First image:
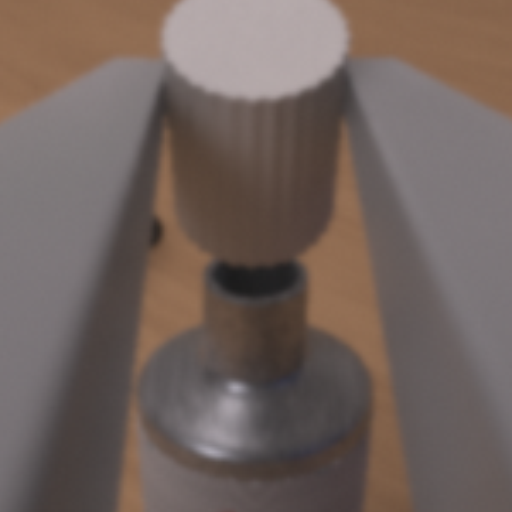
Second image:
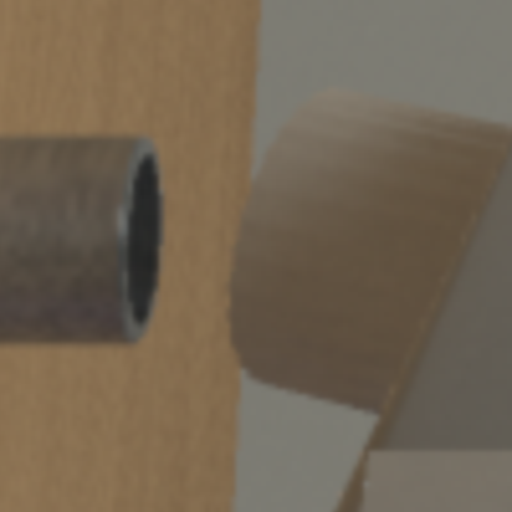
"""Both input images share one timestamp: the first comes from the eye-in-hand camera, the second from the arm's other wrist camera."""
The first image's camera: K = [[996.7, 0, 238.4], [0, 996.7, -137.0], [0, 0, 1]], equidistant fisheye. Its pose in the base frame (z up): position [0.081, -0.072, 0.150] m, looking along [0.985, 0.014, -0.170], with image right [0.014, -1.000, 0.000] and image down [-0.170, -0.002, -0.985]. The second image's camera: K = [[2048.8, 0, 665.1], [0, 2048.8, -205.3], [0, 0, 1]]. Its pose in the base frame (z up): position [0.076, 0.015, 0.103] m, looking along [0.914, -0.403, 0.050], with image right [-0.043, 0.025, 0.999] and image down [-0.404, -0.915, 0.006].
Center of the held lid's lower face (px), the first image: (254, 203)
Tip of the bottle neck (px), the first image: (255, 273)
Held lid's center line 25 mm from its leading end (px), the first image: (255, 64)
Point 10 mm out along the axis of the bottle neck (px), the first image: (256, 210)
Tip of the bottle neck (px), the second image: (144, 238)
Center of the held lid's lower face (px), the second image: (303, 233)
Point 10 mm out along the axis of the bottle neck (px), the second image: (288, 237)
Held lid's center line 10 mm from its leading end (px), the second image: (433, 265)
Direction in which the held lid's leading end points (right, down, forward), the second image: [-0.94, -0.15, 0.29]
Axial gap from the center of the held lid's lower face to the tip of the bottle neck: 11 mm
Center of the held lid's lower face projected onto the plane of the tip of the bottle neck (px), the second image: (144, 234)
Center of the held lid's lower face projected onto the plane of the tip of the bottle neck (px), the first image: (253, 273)
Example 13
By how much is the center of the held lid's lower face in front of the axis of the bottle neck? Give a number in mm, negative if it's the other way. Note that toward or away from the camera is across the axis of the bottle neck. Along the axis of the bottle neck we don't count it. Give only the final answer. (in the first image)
0
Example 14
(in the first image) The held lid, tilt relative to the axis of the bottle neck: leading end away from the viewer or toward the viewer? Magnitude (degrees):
Away, 22°
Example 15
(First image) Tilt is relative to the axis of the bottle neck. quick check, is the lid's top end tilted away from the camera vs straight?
no
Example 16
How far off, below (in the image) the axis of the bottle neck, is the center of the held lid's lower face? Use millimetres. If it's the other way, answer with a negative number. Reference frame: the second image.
0
